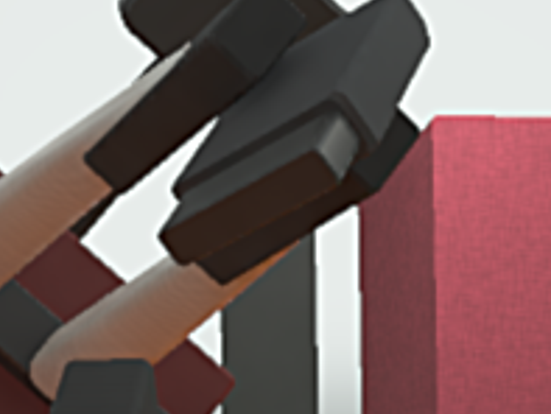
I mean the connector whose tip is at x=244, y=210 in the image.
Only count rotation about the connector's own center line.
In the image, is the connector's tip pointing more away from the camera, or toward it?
Toward
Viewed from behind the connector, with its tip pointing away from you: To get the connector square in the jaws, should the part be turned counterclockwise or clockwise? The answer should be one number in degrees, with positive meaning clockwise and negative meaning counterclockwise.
+12
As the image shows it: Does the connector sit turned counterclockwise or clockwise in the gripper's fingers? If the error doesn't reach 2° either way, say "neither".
Clockwise
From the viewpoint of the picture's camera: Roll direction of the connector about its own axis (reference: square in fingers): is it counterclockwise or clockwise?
Clockwise
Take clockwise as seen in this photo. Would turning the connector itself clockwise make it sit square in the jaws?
No
